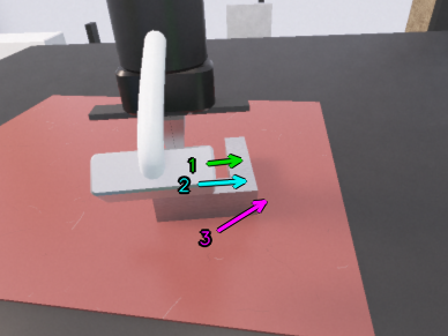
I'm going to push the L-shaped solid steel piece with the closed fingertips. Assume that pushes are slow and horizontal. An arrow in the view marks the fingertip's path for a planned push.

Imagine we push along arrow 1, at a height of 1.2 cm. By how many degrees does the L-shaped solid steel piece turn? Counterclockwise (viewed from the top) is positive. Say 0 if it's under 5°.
-15
